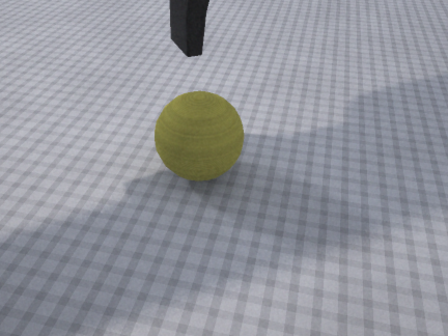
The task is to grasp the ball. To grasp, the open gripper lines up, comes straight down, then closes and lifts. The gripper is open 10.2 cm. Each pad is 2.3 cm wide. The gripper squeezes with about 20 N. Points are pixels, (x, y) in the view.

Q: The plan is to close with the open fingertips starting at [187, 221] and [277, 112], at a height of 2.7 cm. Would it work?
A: No.
